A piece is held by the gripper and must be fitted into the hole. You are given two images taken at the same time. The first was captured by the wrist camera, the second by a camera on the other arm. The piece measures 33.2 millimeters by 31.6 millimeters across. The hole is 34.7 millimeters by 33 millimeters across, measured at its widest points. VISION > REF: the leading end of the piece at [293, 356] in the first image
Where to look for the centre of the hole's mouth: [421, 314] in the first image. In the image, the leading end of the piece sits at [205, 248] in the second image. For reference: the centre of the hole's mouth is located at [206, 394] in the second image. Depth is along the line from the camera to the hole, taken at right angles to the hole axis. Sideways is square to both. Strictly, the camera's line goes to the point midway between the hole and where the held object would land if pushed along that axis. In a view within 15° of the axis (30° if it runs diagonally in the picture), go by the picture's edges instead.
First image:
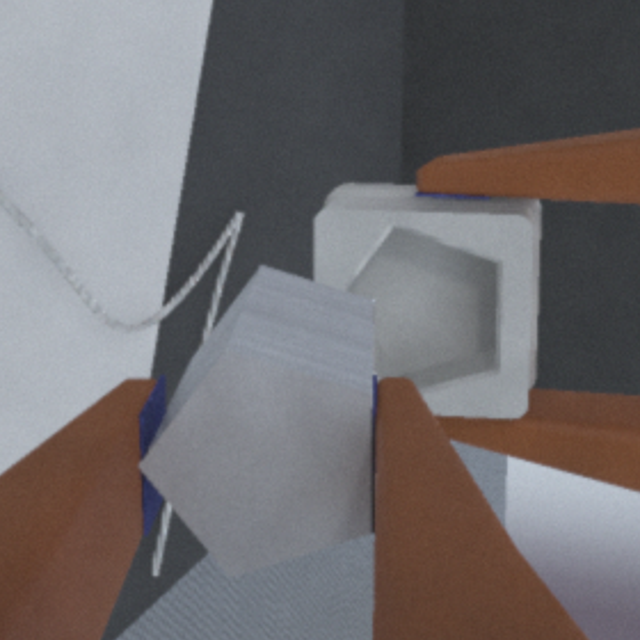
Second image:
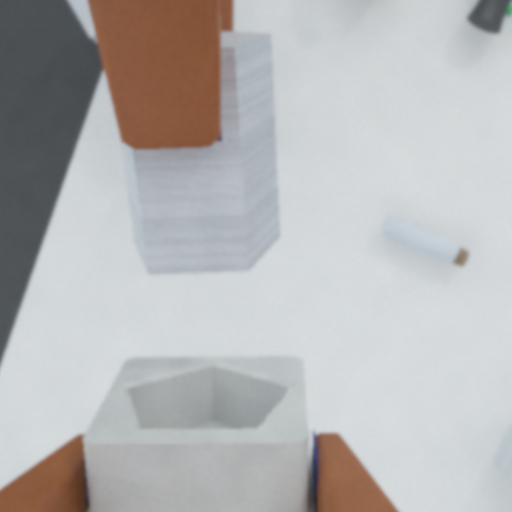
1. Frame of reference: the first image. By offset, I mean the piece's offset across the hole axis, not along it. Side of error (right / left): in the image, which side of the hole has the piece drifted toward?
Left
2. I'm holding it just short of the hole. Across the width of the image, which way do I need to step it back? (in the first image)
To the right.
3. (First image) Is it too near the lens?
No
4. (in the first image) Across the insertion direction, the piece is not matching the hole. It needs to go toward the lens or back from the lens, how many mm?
Toward the lens, 10.3 mm.
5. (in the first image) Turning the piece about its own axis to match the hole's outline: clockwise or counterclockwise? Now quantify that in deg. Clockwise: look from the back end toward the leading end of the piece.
0 degrees
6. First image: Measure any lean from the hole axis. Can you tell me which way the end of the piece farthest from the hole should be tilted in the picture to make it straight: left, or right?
Left
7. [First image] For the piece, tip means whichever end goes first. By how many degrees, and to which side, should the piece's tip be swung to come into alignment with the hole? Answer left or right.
8 degrees, right
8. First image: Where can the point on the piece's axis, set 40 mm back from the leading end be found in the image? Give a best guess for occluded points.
[270, 454]
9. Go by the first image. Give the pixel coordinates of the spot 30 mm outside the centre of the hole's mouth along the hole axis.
[402, 361]
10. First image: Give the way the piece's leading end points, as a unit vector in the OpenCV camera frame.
[-0.05, -0.18, 0.98]
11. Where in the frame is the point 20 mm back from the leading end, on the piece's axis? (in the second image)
[197, 158]
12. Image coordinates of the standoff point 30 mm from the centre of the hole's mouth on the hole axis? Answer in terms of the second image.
[200, 252]
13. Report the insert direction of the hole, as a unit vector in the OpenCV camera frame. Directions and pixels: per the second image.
[0.00, 0.95, 0.30]
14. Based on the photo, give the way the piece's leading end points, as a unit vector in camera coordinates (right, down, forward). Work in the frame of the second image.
[0.03, 0.90, 0.43]
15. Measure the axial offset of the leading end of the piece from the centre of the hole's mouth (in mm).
26.1 mm
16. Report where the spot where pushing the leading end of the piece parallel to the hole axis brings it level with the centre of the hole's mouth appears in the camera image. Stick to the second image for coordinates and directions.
[209, 359]
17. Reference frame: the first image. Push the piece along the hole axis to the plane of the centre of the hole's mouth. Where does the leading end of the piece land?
[322, 316]
